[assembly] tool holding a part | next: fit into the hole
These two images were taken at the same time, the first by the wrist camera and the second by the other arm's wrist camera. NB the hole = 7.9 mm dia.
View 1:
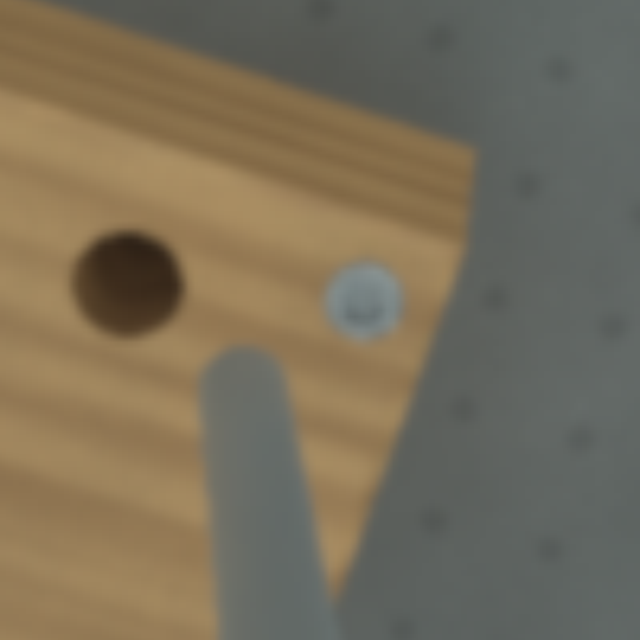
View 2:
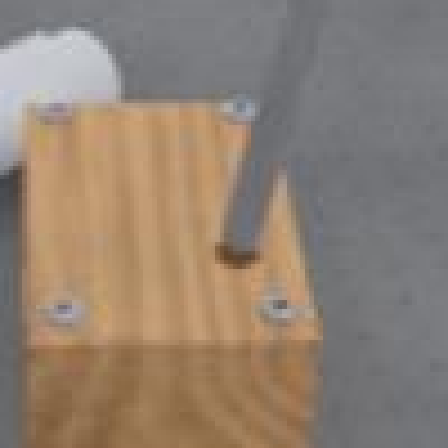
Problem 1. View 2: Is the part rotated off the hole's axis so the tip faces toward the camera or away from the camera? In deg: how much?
3 deg away
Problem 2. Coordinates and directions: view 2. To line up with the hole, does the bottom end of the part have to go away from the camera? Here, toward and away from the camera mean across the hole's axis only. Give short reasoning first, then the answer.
View 2: tip at x=239, y=238, hole at x=237, y=253
View 1: tip at x=242, y=389, hole at x=127, y=284
Let g be the gap along the axis, d the offset away from view 2's camera, and s the offset to the right in view 2
s ≈ 0.2 mm
In view 2 it looks 2.3 mm out along the axis: 0.83 g + 0.56 d = 2.3
In view 1 it looks 9.8 mm across the axis (right is positive): -1.0 d + 0.09 s = 9.8
Solving: g = 9.4 mm, d = -9.8 mm
Final answer: Yes
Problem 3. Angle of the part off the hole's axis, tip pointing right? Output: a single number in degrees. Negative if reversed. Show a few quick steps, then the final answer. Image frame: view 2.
Tip at x=239, y=238
30 mm back along its center line: x=288, y=69
If it were straight, that would be at x=252, y=58
The difference has a component of 36.3 px right
At about 7.25 px/mm, that's 36.3 / 7.25 = 5.0 mm
Its tail end leans asin(5.0 / 30) = 10° that way, so its tip points left
Final answer: -10
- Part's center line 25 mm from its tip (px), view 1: x=255, y=478
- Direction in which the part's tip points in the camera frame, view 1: [-0.17, -0.05, 0.98]
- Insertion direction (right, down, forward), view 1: [-0.04, -0.17, 0.98]
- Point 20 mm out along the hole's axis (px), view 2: x=245, y=142
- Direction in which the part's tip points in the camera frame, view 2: [-0.20, 0.77, 0.61]
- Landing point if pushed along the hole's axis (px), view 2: x=236, y=290
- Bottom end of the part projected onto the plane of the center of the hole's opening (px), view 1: x=255, y=343
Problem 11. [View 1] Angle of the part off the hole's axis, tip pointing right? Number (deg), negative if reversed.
-5
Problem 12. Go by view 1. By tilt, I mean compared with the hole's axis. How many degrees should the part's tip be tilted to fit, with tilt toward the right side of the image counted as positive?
5°
